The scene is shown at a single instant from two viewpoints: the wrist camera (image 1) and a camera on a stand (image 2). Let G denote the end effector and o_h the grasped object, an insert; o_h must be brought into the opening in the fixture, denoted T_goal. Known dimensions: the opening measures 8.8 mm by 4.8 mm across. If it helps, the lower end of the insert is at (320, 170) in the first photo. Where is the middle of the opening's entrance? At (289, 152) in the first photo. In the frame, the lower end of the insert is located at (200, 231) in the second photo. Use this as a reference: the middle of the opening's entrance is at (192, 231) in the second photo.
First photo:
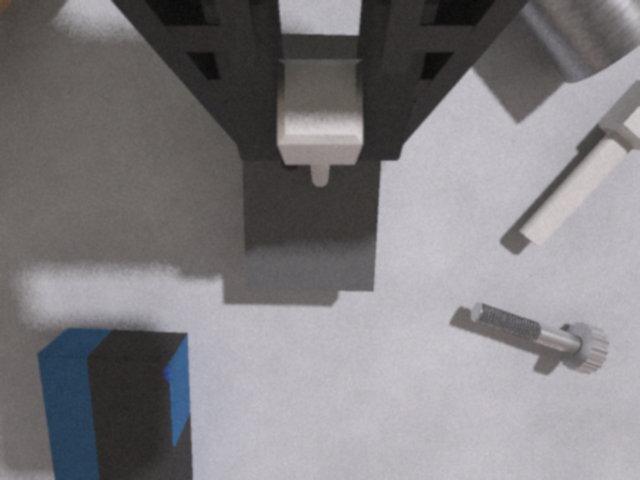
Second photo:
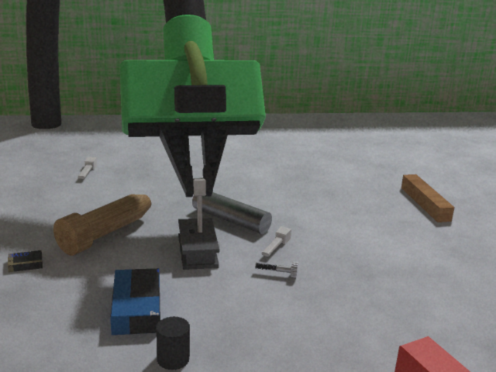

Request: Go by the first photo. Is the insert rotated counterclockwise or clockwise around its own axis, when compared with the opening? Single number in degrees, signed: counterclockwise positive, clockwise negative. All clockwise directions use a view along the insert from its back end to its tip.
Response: 1
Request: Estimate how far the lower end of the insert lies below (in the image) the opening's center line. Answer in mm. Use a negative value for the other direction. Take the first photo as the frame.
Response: 4.0
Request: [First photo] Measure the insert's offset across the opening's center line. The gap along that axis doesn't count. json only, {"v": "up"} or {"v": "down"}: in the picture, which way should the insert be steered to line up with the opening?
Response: {"v": "up"}
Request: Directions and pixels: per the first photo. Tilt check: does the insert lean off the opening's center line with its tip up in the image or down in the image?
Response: Down
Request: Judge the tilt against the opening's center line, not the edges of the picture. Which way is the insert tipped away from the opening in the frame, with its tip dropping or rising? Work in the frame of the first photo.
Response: dropping
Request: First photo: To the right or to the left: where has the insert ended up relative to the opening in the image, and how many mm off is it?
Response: To the right, 7.1 mm
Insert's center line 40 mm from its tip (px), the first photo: (320, 120)
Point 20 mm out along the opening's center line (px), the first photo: (282, 160)
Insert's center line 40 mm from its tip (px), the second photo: (199, 188)
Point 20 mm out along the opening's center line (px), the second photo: (192, 212)
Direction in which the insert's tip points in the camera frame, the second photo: [0.01, 0.99, 0.13]
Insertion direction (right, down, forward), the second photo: [-0.05, 0.91, 0.41]
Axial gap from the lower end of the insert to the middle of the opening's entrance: 1.3 mm
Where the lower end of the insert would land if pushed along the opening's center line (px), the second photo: (200, 232)
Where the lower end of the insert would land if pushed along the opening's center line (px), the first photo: (320, 169)
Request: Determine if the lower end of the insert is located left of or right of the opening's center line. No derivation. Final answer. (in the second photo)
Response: Right
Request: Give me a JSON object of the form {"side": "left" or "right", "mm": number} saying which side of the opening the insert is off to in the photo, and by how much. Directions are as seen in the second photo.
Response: {"side": "right", "mm": 7.6}
